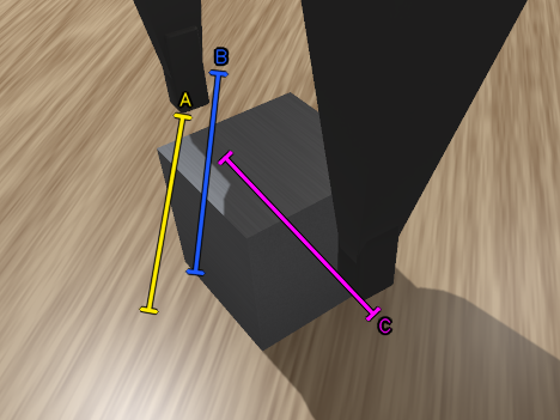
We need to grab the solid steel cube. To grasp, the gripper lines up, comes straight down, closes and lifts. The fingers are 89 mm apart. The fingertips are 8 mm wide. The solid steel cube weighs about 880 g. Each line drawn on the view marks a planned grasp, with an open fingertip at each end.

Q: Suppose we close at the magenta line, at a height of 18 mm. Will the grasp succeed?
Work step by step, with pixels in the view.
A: Open fingertips: (225, 157) and (373, 313)
Way in: clear.
The fingers overlap it by 31 mm from their tips.
Width at the pads: 48 mm
Once gripped, the pads press on it head-on.
Weight: about 880 g
Center of mass: (276, 218), 5 mm horizontally from the middle of where it's gripped
The pads can hold that.
Answer: Yes
